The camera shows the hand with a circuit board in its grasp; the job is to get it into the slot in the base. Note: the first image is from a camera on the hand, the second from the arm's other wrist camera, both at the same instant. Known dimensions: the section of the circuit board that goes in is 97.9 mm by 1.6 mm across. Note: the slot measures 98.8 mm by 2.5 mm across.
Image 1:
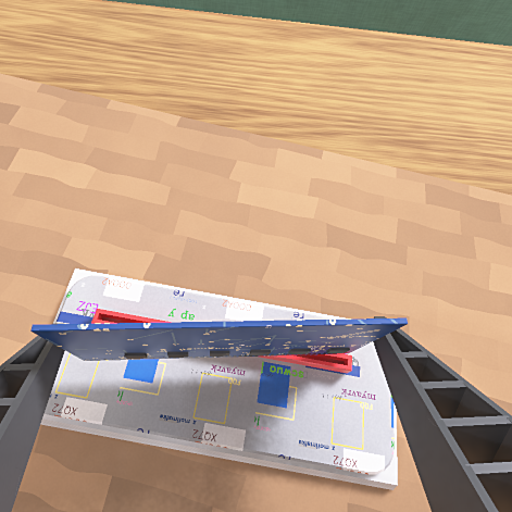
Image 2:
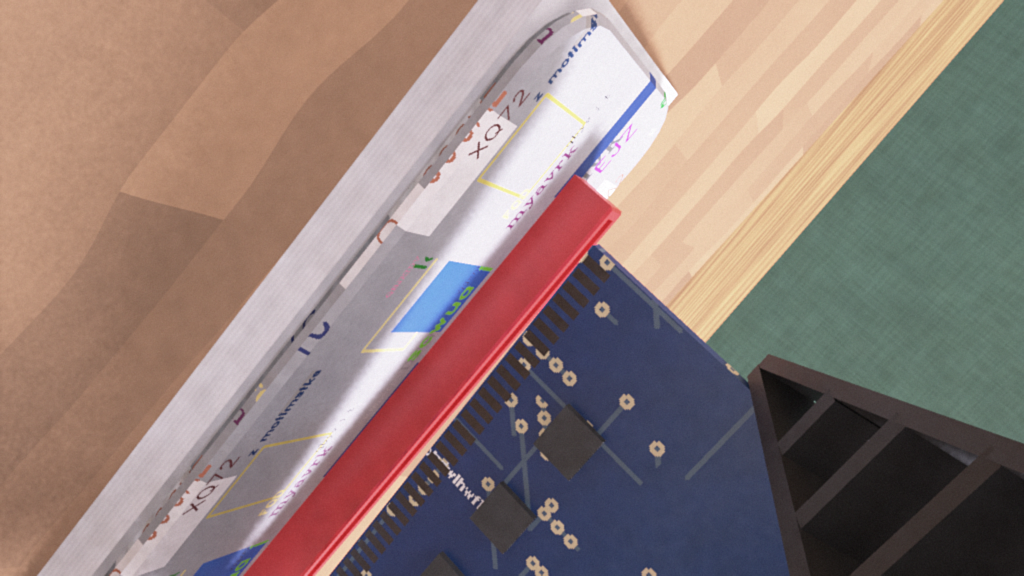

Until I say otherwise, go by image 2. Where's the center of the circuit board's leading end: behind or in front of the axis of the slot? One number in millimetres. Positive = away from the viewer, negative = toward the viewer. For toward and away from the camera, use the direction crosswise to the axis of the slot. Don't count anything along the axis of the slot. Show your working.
Leading end at (379, 514), slot at (386, 485)
Gap along the axis ≈ 3.5 mm
Pushed straight in, it lands at (362, 495)
Its miss has a component of 9.0 px toward the viewer
Scale that way ≈ 1.67 px/mm
Offset = 9.0 / 1.67 = 5.4 mm
So: -5.4
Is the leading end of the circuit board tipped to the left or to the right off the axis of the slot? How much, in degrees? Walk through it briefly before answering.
Leading end at (379, 514)
10 mm back along its center line: (428, 569)
If it were straight, that would be at (429, 568)
The difference has a component of 1.6 px to the left
At about 7.8 px/mm, that's 1.6 / 7.8 = 0.2 mm
Its back end leans asin(0.2 / 10) = 1° that way, so its leading end points to the right
So: 1° right
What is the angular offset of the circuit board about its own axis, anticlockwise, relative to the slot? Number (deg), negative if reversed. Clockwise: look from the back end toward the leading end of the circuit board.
11
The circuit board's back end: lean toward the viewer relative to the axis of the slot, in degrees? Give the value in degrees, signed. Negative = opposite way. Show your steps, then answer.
Leading end at (379, 514)
10 mm back along its center line: (428, 569)
If it were straight, that would be at (429, 568)
The difference has a component of 0.1 px away from the viewer
At about 1.06 px/mm, that's 0.1 / 1.06 = 0.1 mm
Its back end leans asin(0.1 / 10) = 1° that way, so its leading end points toward the viewer
So: -1
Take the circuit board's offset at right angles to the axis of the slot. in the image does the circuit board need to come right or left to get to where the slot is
right
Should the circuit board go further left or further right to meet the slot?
right
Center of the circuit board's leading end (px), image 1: (221, 355)
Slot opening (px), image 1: (222, 339)
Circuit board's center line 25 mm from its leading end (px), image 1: (224, 343)
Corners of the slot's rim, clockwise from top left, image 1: (103, 313), (343, 358), (343, 364), (101, 320)
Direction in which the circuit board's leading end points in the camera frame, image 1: [-0.11, 0.50, 0.86]
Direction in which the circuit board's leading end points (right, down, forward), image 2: [-0.69, -0.67, 0.28]
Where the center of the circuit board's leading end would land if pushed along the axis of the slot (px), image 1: (220, 356)
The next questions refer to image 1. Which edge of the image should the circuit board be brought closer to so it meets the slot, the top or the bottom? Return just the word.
top
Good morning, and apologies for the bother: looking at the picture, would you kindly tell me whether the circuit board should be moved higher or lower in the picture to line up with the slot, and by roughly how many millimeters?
Higher, by 6.3 mm
